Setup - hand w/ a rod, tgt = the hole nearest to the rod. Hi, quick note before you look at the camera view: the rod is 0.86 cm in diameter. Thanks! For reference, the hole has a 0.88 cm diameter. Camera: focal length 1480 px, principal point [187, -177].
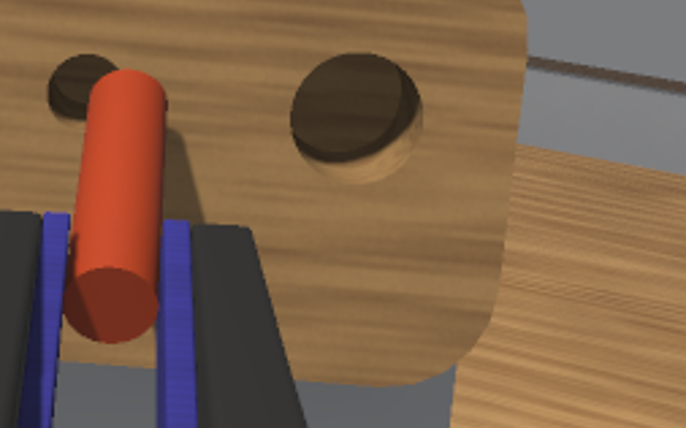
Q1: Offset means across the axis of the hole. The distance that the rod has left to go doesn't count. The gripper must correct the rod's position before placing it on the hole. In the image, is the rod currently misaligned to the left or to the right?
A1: To the right

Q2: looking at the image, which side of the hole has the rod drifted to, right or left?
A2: right

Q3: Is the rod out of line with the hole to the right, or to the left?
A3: right

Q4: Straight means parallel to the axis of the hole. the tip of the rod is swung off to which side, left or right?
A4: right

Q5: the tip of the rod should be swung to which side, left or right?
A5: left

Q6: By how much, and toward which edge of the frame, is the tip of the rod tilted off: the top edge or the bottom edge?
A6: 19° toward the top edge
